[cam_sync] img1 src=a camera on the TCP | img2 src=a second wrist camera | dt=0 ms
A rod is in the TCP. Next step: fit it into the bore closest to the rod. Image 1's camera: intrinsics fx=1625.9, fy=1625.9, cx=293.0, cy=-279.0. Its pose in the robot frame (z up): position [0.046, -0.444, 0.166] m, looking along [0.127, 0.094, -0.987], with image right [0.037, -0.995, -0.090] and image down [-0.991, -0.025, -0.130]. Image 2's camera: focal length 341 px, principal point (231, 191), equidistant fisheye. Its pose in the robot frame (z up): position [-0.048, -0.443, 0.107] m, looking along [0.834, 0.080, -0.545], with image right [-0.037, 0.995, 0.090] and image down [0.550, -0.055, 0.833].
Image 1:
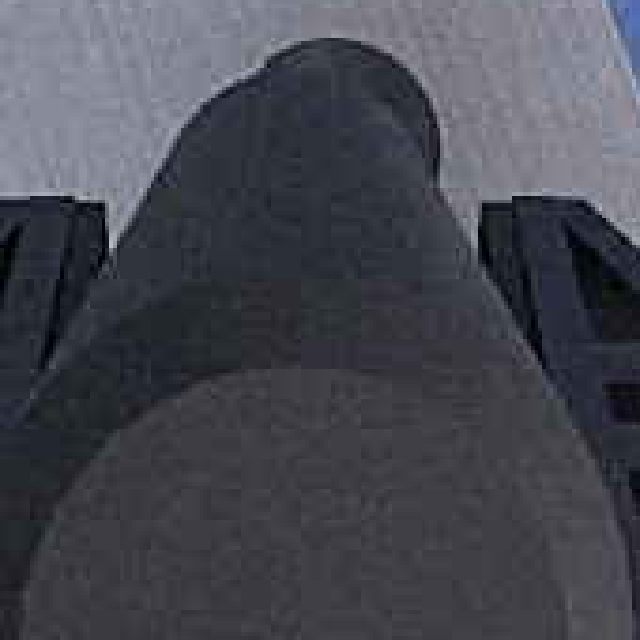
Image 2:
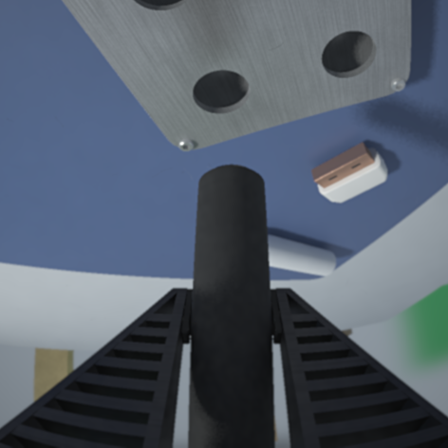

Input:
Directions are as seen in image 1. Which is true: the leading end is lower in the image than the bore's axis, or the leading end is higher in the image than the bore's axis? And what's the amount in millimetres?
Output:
higher, 1.0 mm
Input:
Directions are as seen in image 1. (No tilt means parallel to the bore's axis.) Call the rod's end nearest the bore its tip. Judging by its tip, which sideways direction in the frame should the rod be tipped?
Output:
Right
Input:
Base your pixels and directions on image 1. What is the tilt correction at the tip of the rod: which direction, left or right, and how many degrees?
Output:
Right, 5°
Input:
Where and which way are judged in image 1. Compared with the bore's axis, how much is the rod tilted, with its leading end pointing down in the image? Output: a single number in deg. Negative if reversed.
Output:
0
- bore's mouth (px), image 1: (332, 149)
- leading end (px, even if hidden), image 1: (293, 202)
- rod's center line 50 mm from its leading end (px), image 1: (293, 426)
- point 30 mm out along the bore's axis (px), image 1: (304, 204)
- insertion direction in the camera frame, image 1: [0.09, 0.13, 0.99]
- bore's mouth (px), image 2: (221, 93)
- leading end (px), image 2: (231, 179)
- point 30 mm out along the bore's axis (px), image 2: (228, 162)
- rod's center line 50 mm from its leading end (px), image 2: (231, 373)
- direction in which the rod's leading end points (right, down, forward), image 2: [0.00, -0.84, 0.55]
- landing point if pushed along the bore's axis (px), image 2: (222, 95)
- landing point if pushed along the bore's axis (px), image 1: (329, 138)
